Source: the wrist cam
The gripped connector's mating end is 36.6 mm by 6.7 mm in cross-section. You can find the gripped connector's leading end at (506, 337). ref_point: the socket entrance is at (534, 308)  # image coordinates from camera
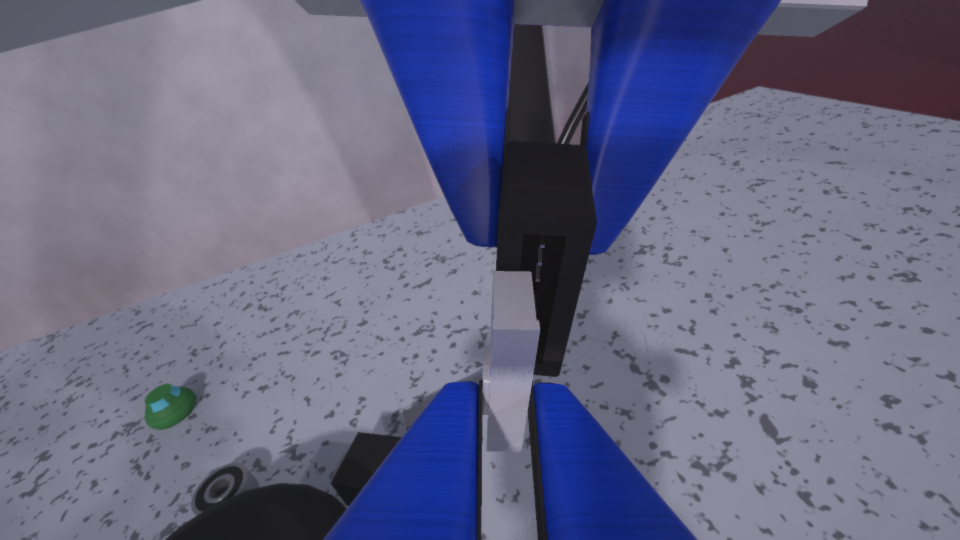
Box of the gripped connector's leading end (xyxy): [487, 269, 531, 389]
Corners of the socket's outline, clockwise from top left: (523, 233), (566, 236), (542, 364), (510, 361)
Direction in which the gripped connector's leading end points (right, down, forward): [0.01, -0.66, 0.75]
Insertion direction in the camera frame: [0.10, -0.69, 0.72]
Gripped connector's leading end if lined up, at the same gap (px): (534, 315)
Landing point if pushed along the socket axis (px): (507, 331)
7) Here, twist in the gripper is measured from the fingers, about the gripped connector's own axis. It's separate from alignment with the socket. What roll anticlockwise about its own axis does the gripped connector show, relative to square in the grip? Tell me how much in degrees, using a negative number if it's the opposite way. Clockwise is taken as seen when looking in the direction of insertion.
0
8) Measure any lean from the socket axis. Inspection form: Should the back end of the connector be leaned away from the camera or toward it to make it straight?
The back end should be leaned 3° away from the camera.
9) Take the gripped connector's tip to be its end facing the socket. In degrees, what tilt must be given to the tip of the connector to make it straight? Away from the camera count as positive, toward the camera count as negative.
-3°
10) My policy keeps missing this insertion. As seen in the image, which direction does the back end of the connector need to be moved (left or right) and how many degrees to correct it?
Left, 5 degrees
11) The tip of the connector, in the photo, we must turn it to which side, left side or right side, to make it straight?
right
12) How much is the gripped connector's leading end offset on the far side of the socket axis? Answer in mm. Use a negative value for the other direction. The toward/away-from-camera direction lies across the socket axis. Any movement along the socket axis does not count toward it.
7.4
